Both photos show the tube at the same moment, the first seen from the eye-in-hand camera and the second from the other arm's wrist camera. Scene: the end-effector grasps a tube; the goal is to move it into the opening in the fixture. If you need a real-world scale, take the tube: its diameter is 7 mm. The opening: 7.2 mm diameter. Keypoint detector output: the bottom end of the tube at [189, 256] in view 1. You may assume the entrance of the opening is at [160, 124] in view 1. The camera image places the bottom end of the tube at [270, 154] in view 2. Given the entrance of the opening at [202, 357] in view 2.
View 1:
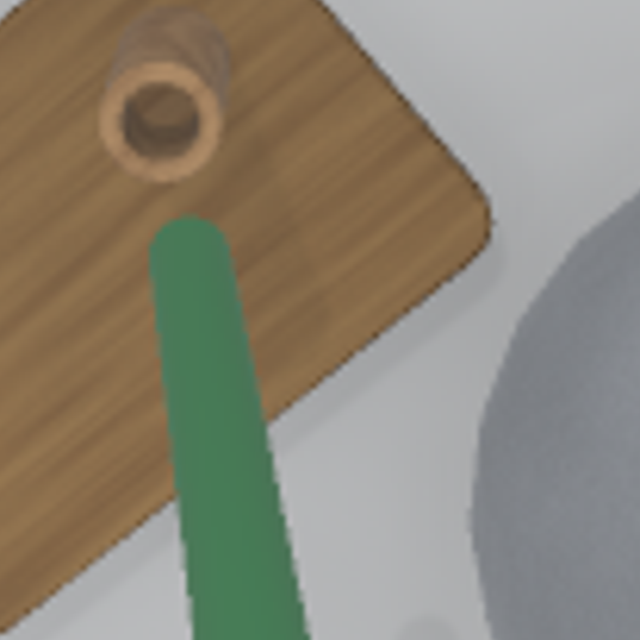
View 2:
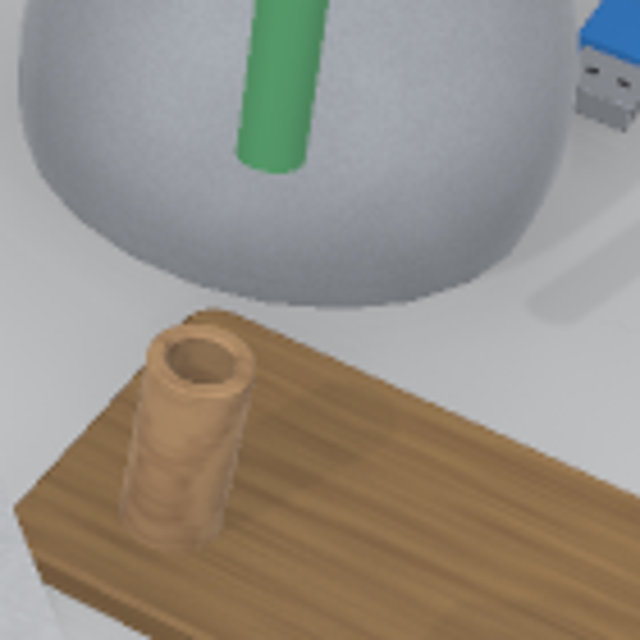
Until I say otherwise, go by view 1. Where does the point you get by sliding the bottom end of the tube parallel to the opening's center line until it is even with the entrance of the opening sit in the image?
[200, 180]
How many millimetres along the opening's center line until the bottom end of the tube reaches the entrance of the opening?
23 mm
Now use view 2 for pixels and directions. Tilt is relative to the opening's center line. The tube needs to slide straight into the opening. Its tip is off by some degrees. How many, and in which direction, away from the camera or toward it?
5 degrees, toward the camera.
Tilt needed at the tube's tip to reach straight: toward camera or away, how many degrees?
Away, 5°
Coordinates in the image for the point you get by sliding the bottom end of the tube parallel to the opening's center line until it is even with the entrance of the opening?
[235, 327]
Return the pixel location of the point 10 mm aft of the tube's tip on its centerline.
[283, 65]
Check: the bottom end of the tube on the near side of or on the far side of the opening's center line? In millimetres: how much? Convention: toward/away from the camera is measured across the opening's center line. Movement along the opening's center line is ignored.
6 mm to the far side
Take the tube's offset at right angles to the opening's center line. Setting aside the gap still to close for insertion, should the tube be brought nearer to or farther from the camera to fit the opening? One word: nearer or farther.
nearer
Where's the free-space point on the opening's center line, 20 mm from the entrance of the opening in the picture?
[232, 204]
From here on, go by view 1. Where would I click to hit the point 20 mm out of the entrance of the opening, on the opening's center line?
[147, 187]
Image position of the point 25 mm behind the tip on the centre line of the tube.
[205, 356]
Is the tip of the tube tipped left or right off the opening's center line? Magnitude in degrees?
5° left
